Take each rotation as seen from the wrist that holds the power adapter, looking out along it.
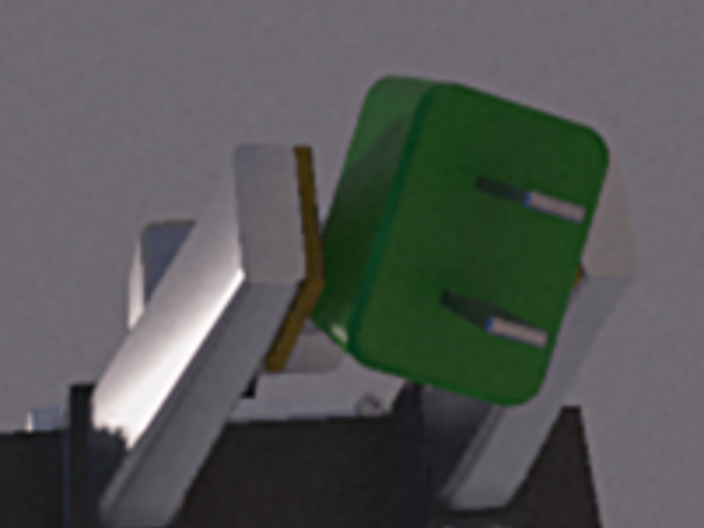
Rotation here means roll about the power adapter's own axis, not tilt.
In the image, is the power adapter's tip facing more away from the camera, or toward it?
Toward
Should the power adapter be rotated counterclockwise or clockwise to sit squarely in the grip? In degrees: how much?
Clockwise, 17°
